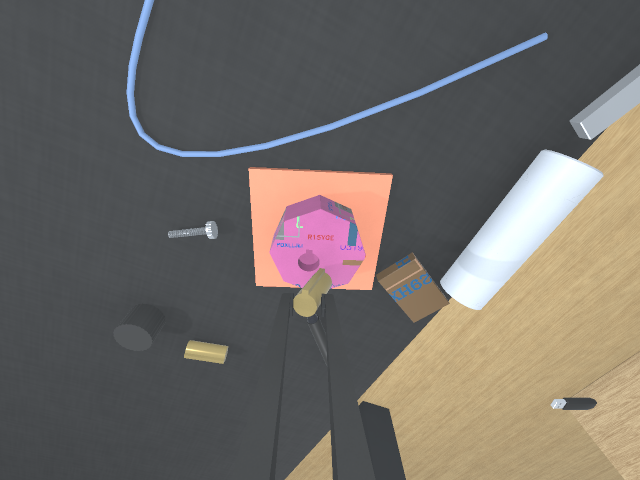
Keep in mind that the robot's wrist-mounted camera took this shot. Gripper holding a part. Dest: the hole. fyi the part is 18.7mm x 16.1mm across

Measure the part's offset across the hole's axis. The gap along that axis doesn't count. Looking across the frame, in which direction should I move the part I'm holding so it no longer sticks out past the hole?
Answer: To the left.
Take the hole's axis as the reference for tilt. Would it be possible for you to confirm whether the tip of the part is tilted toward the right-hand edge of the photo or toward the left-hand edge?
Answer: It is tilted toward the right-hand edge.
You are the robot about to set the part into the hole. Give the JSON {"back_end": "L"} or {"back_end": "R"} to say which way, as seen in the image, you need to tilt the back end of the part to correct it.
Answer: {"back_end": "R"}
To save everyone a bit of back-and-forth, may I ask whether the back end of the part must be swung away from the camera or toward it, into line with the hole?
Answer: Away
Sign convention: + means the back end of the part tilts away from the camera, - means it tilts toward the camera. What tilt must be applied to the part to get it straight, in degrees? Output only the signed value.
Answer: +13
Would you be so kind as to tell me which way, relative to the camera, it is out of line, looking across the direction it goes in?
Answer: Away from the camera
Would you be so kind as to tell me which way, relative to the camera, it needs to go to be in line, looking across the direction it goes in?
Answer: Toward the camera
